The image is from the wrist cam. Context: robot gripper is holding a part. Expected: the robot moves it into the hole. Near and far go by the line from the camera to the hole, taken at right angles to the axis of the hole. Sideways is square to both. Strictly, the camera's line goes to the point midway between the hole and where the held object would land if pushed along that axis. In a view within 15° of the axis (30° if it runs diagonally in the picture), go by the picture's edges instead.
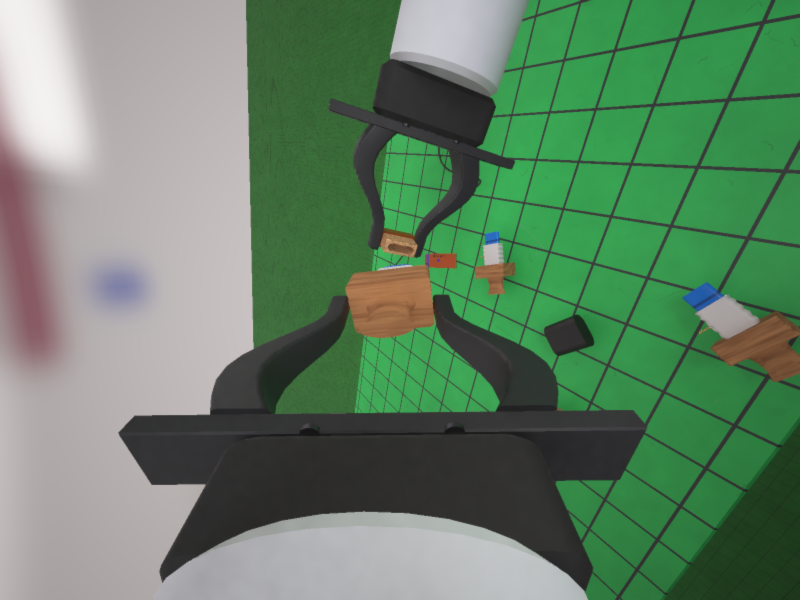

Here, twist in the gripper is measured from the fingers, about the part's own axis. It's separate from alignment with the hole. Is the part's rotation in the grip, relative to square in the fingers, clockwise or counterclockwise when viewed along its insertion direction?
Counterclockwise

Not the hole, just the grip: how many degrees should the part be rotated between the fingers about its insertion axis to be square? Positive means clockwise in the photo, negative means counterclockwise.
8°

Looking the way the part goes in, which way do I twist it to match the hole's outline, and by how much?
Clockwise, 24°

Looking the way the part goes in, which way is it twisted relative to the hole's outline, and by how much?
Counterclockwise, 24°

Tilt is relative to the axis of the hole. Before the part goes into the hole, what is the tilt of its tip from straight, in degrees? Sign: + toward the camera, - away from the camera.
-11°

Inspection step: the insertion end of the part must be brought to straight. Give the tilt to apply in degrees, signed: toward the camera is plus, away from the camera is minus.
11°

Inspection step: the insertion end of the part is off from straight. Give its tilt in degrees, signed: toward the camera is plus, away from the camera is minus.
-11°

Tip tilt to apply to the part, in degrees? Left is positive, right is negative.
+11°

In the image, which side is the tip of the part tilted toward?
Right

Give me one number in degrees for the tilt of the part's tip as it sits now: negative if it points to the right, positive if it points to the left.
-11°

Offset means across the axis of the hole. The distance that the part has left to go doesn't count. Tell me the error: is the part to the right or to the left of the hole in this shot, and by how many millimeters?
To the left, 8.1 millimeters
